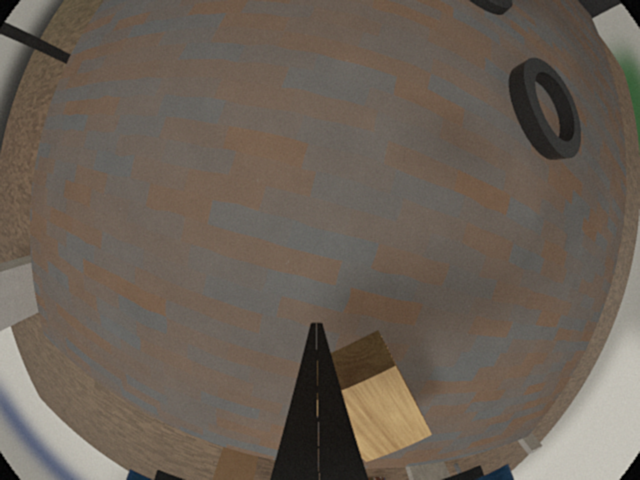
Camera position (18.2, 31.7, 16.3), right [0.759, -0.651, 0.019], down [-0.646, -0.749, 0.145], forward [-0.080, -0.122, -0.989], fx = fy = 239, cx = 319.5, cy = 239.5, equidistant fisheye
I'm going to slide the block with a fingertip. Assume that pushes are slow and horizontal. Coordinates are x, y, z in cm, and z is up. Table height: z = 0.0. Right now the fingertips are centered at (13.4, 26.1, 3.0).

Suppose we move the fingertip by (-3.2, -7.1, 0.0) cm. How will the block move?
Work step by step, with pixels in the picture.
The push goes from (316, 325) to (345, 404).
In the picture, it goes mostly down.
The center of mass is at (373, 404). Projected to the push's height, it's at (374, 409).
The push's line passes left of the center of mass.
Pushing down, left of the center of mass, turns it counterclockwise.
Answer: It slides, and turns counterclockwise by about 15° (seen from above).

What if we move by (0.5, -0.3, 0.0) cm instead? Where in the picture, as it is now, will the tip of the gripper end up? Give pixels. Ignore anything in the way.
(325, 325)

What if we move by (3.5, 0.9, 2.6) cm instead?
(359, 296)
